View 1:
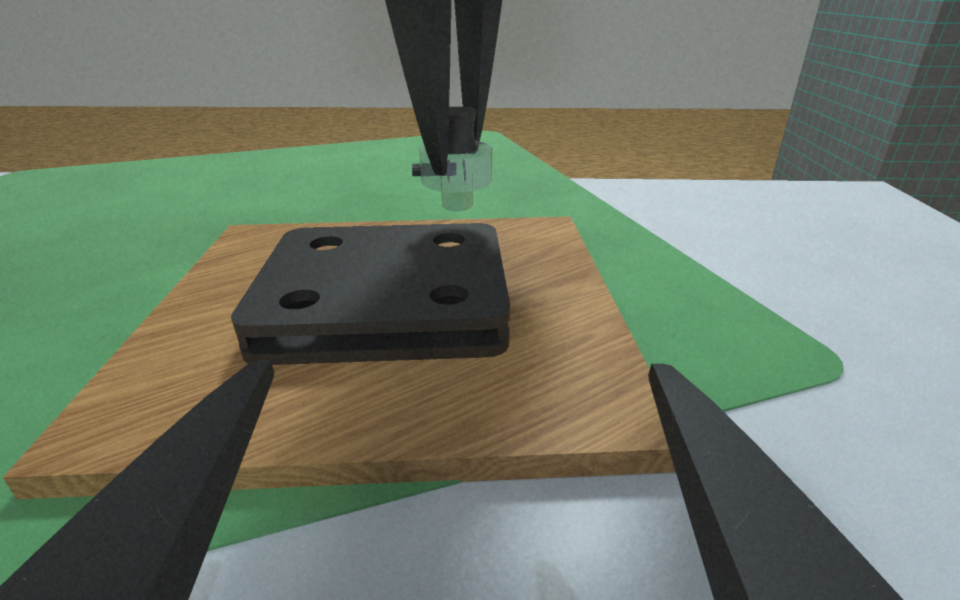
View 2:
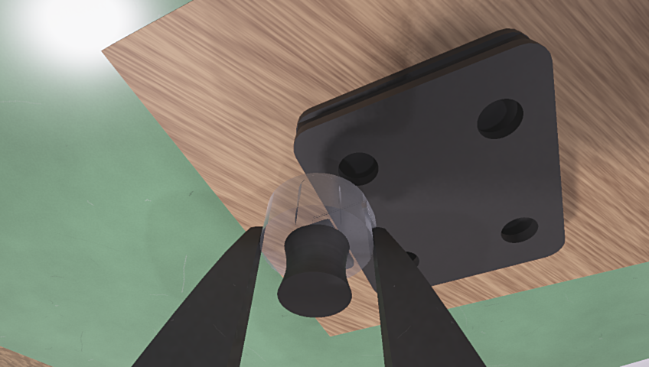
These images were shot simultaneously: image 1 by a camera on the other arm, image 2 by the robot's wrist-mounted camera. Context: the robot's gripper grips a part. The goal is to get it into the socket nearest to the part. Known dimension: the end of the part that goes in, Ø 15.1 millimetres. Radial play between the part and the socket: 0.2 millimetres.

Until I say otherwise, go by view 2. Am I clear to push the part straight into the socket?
Not yet. Shift the part 1.4 cm right and 0.1 cm closer to the camera. Then slide it straight in.
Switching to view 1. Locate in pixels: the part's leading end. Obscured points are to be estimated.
(457,205)
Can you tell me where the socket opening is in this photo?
(448,239)
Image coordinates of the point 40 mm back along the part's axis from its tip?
(455,121)
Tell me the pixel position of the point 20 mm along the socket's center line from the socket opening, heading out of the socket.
(447,199)
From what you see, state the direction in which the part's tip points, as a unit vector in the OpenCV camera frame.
[0.01, 0.86, 0.51]
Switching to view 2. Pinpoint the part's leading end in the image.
(319,190)
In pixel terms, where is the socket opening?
(358,169)
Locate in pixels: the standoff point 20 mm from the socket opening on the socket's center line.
(361,203)
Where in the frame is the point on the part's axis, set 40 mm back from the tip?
(315,281)
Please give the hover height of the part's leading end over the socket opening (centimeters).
1.2 cm
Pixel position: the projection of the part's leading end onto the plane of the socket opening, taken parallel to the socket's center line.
(320,172)
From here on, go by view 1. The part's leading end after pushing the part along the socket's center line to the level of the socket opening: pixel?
(458,227)
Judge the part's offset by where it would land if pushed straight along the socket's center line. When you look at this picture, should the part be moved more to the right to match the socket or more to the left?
left
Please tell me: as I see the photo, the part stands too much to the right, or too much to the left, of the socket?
Too much to the right
